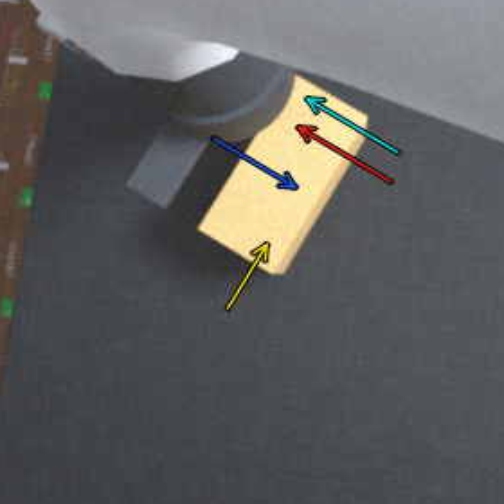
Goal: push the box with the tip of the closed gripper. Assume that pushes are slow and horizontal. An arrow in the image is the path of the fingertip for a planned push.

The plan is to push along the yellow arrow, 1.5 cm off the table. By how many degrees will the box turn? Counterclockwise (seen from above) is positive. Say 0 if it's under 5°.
0
